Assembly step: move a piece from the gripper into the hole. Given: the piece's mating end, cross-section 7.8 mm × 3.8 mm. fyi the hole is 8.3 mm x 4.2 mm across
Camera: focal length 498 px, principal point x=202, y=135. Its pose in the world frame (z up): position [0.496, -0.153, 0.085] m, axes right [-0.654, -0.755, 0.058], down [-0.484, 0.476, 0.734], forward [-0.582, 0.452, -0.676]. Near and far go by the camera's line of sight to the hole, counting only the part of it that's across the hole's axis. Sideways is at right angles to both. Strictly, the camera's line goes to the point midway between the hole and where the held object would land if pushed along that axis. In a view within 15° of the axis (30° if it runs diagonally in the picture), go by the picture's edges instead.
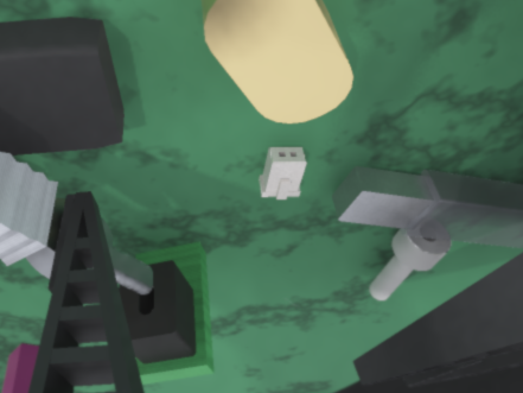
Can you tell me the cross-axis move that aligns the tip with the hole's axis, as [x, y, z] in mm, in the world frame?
[1.8, 3.9, -0.3]

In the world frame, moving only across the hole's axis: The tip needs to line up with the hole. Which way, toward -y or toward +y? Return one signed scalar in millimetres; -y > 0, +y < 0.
-3.9

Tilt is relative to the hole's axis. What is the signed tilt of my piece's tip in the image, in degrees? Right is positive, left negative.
17°

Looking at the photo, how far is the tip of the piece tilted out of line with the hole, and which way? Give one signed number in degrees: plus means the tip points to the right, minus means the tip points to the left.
17°

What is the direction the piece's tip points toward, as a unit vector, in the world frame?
[-1.00, 0.07, 0.00]

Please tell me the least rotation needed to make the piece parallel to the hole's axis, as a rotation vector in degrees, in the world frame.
[0, 0, -21]

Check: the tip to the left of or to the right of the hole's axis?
right

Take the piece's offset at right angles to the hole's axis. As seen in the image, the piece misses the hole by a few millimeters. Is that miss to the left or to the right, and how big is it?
To the right, 3.3 mm

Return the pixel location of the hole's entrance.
x=146, y=299

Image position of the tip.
x=148, y=281

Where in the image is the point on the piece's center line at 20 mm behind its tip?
x=90, y=251

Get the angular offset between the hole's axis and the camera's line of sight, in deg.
32°

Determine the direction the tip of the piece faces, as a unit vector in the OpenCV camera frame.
[0.60, 0.52, 0.61]

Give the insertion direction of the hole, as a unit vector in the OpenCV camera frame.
[0.27, 0.64, 0.72]

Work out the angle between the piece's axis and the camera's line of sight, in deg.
48°

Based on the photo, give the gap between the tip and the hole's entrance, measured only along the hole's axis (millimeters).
10.3 mm

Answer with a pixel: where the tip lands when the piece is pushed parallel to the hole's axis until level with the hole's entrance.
x=161, y=297

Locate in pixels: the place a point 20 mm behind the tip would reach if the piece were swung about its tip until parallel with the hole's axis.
x=117, y=243

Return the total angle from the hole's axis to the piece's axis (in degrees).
21°
